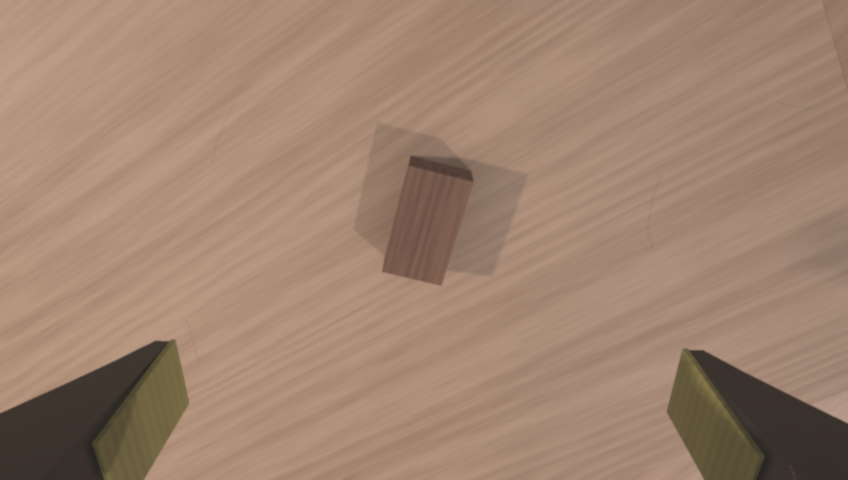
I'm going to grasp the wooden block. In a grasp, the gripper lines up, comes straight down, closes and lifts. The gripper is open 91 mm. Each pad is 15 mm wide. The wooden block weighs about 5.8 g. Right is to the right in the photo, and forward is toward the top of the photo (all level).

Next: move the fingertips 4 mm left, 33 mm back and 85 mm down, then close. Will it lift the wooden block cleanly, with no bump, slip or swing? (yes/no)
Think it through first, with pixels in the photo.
Open fingertips: (290, 293) and (548, 297)
Their height above the table: 9 mm
Way in: clear.
The fingers overlap it by 3 mm from their tips.
They meet a corner or a slope.
That's too steep for friction to hold.
Answer: no

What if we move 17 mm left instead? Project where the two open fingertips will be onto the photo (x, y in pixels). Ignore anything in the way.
(93, 370) and (581, 379)

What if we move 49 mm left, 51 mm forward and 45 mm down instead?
(7, 58) and (414, 63)

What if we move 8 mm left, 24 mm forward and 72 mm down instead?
(245, 145) and (559, 149)

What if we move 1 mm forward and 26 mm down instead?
(229, 298) and (628, 304)
